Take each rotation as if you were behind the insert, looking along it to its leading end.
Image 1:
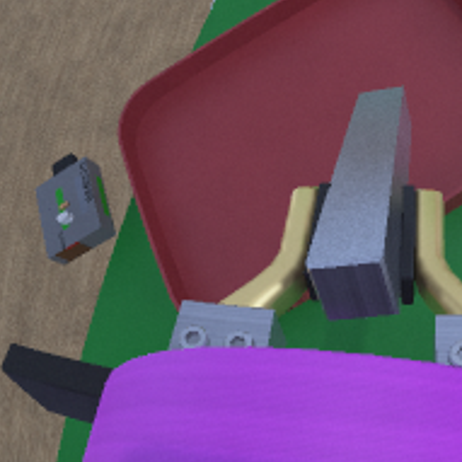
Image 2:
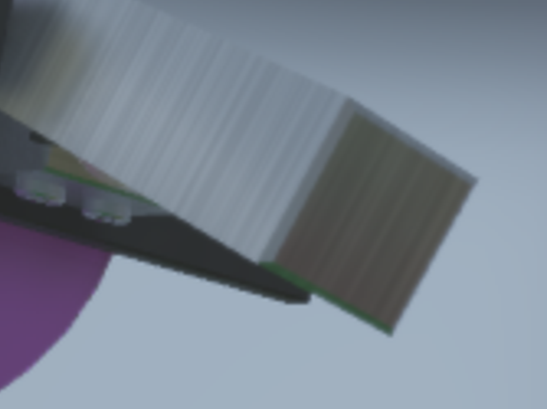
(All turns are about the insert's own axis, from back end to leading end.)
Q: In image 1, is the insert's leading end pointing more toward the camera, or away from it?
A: Away
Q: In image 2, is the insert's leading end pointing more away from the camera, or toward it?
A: Toward
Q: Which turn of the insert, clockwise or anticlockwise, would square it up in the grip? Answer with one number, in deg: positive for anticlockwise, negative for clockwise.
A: -10.6
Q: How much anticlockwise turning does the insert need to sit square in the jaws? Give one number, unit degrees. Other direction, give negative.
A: -10.6
